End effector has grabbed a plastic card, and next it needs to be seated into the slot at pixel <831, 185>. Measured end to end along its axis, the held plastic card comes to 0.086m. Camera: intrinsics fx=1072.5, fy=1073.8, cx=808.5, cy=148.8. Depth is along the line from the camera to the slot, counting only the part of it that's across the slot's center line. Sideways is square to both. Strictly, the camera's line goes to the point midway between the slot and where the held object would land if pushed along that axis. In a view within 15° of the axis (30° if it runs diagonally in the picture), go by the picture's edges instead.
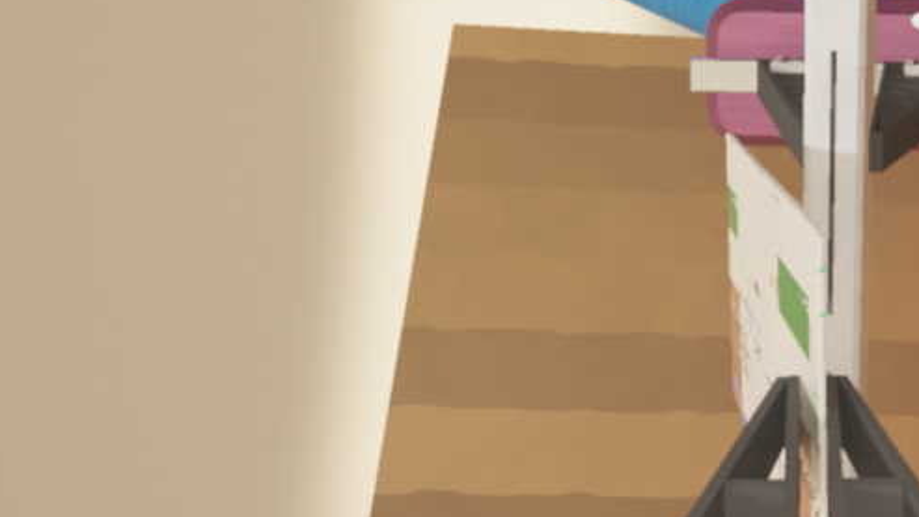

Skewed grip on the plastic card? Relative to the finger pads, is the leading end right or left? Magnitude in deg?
11.6° left

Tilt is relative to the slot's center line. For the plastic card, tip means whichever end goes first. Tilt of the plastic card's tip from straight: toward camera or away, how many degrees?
Away, 9.5°

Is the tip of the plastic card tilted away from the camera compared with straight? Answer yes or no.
yes
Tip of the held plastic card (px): (732, 264)
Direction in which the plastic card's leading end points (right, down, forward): [-0.20, -0.15, 0.97]

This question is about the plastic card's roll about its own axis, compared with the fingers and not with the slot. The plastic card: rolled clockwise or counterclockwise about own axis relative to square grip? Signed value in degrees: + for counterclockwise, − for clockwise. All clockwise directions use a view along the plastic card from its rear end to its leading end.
0.1

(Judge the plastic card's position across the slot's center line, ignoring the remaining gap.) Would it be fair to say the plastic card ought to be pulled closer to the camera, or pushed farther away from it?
pulled
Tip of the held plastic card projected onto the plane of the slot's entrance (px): (733, 262)
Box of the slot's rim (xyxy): [827, 55, 836, 310]

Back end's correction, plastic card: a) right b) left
b

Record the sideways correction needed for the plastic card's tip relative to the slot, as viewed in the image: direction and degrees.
Right, 14.7°

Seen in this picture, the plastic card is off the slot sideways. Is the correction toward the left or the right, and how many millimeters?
Toward the right, 12 mm

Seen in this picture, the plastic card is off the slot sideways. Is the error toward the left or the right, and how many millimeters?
Toward the left, 12 mm
